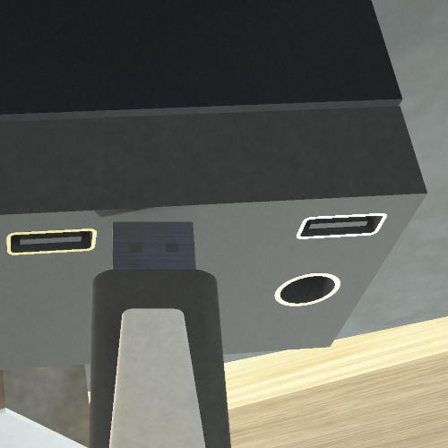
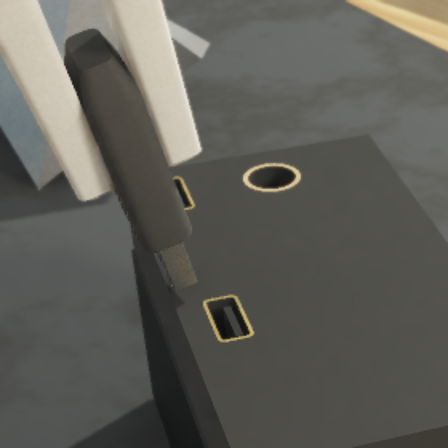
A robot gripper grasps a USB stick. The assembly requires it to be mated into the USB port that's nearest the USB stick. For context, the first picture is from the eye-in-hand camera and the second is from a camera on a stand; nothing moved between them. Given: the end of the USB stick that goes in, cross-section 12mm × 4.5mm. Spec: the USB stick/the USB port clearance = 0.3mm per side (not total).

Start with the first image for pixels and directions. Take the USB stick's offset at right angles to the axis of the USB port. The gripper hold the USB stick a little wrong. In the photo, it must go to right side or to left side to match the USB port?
Left side

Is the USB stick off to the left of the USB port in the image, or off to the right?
It's off to the right.

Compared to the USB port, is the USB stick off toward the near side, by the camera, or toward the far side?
Toward the near side, 3 mm.

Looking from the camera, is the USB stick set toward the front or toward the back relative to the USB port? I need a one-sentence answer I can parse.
It is set toward the front.

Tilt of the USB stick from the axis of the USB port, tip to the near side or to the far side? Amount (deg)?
14° to the far side

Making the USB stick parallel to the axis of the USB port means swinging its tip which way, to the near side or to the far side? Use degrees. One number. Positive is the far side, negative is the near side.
-14

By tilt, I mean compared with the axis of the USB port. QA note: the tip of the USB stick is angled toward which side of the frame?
Right

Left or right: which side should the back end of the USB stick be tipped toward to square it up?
Right
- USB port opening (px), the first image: (51,241)
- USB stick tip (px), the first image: (152,231)
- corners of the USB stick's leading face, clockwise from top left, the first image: (112,220), (193,220), (191,242), (112,241)
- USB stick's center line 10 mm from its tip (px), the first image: (153,279)
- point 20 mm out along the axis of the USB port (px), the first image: (64,356)
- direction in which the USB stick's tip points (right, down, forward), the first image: [0.01, -0.77, 0.63]
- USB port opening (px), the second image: (227,318)
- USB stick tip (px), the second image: (176,268)
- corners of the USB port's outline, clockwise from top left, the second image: (205,302), (233,296), (251,334), (221,340)
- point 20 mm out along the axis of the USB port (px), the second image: (218,219)
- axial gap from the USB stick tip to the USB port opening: 3 mm
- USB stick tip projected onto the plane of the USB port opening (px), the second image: (178,281)
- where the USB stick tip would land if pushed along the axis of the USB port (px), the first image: (149,216)
